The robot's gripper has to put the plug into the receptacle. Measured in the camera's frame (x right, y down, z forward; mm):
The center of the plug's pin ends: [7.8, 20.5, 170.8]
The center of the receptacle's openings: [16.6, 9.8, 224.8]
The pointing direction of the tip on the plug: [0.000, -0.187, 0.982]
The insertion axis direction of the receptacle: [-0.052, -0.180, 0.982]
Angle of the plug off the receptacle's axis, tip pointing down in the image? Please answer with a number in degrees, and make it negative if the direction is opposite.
0
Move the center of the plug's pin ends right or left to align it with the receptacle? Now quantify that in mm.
right, 11.7 mm
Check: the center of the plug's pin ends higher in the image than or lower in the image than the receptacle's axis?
lower
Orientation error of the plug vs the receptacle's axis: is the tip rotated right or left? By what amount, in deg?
right, 3 degrees
